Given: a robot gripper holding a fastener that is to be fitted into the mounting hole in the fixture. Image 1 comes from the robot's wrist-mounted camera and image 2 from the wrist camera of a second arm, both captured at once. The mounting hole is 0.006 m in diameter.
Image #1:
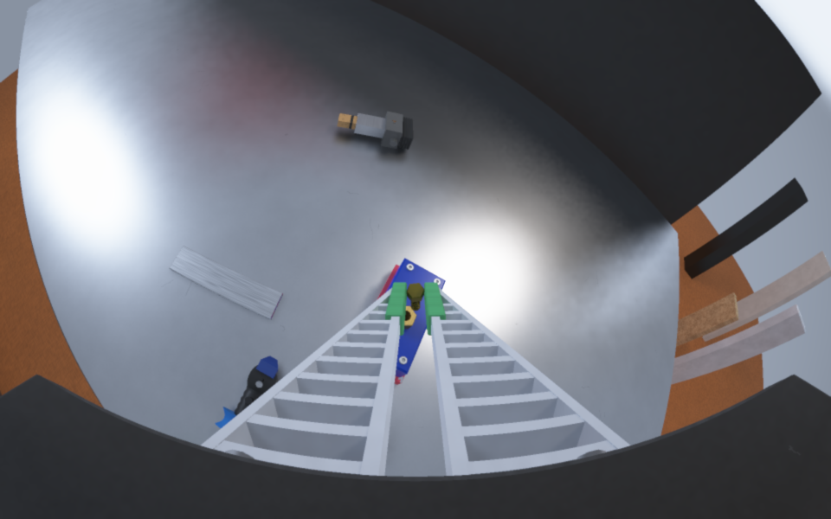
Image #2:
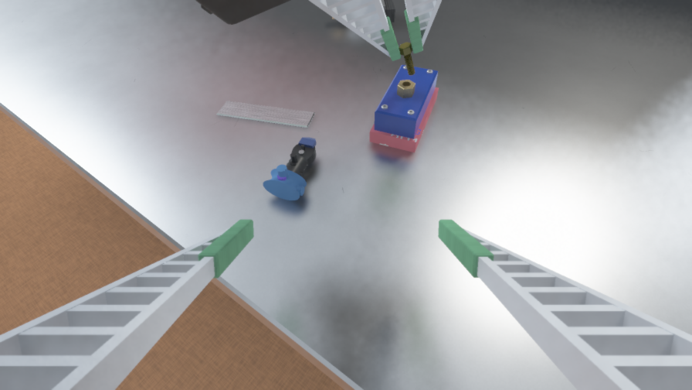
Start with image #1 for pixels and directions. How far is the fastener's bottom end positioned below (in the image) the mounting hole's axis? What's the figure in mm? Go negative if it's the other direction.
-3
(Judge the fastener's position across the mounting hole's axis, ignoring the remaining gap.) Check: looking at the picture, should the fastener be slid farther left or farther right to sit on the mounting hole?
Farther left
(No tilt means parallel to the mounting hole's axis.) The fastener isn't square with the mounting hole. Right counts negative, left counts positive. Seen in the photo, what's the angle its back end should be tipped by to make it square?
-18°
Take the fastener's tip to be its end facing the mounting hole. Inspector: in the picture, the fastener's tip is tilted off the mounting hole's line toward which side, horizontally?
Right
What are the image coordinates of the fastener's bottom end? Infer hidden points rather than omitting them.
[415, 306]
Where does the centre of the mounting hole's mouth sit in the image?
[405, 315]
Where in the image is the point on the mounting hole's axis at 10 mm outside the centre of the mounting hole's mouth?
[411, 309]
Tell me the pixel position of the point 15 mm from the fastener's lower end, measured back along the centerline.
[415, 295]
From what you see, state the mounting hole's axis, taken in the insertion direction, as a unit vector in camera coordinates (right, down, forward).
[-0.31, 0.45, 0.83]
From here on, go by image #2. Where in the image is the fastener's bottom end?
[411, 73]
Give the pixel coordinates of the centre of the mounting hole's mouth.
[406, 84]
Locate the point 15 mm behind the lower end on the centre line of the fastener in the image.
[407, 54]
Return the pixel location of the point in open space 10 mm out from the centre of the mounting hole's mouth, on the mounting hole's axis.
[407, 71]
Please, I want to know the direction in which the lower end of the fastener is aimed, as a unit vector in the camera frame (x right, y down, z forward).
[0.35, 0.60, 0.72]
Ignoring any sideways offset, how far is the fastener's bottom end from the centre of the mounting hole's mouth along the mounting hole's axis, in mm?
6 mm
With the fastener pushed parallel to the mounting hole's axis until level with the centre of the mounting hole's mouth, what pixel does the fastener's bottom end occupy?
[410, 81]
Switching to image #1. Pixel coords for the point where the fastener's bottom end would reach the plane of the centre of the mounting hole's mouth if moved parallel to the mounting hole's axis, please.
[412, 310]
